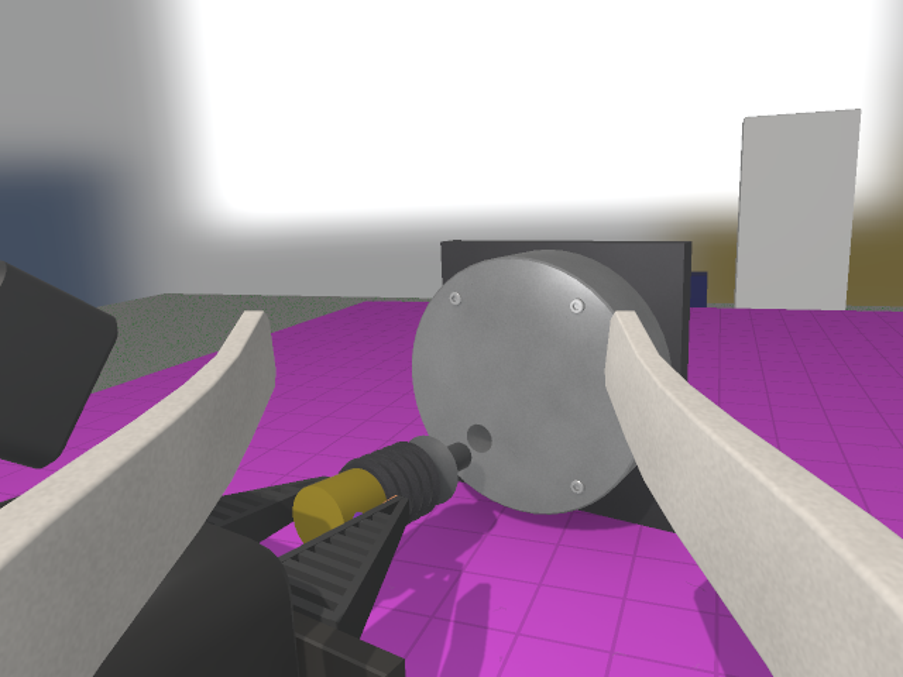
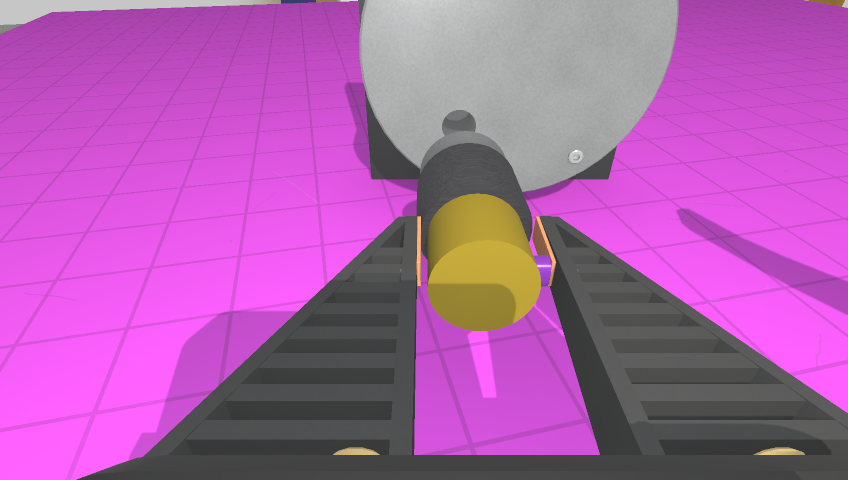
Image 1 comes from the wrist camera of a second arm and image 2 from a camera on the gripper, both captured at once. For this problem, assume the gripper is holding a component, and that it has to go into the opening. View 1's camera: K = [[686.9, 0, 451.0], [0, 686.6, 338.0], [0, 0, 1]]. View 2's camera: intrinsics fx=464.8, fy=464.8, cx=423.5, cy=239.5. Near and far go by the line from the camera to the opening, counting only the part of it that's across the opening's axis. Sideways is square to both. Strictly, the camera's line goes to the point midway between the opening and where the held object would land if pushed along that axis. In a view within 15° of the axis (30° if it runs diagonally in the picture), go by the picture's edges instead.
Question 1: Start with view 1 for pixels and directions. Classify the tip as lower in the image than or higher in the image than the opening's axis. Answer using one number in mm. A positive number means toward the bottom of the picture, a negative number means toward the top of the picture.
1.8
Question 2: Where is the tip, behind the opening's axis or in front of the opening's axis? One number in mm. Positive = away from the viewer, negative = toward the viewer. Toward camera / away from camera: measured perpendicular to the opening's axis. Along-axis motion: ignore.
1.9
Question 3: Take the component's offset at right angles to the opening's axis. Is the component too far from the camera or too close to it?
Too far from the camera, by 1.9 mm.
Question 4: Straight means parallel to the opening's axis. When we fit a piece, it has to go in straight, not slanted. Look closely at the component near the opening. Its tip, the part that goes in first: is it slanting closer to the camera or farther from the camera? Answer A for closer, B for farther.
B
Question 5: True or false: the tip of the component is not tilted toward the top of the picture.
True
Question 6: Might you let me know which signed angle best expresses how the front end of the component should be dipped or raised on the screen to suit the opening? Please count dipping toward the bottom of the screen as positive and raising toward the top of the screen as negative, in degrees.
-4°
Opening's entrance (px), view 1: (479, 438)
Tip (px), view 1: (460, 455)
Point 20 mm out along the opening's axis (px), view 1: (449, 455)
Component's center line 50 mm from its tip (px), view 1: (371, 496)
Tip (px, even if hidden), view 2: (459, 149)
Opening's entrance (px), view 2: (458, 126)
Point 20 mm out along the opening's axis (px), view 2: (463, 151)
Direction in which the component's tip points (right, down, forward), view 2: [0.00, -0.51, 0.86]
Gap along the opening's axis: 12.2 mm
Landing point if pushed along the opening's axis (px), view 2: (457, 133)
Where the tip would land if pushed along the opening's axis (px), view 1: (478, 444)
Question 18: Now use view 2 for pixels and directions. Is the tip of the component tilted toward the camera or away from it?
away
